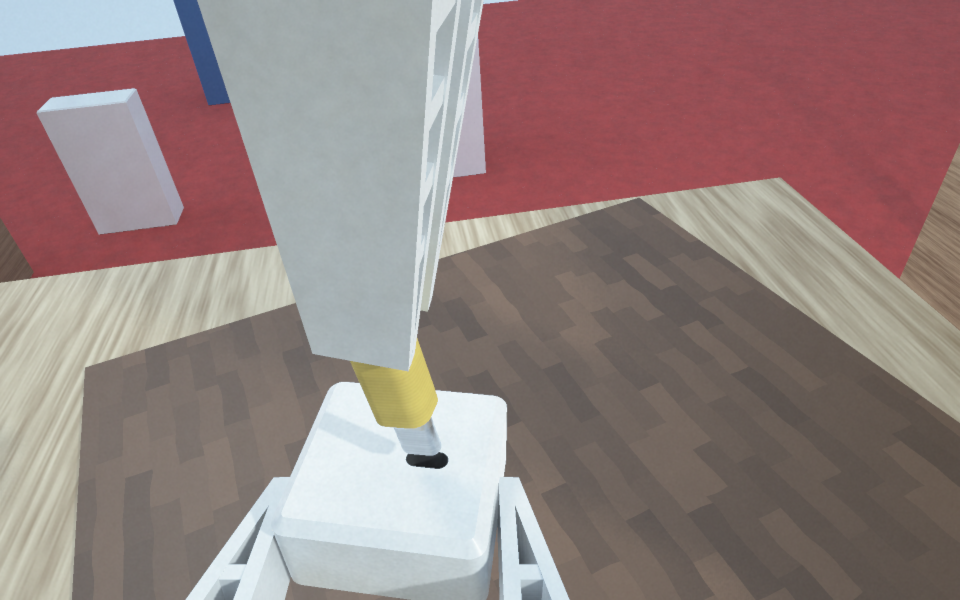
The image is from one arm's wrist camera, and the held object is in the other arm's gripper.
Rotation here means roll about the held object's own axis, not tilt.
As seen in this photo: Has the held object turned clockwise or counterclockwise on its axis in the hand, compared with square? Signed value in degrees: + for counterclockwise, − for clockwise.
-8
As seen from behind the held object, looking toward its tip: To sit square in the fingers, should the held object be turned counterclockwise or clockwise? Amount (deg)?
counterclockwise, 8°
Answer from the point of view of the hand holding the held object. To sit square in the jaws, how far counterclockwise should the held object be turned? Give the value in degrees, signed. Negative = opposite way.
8
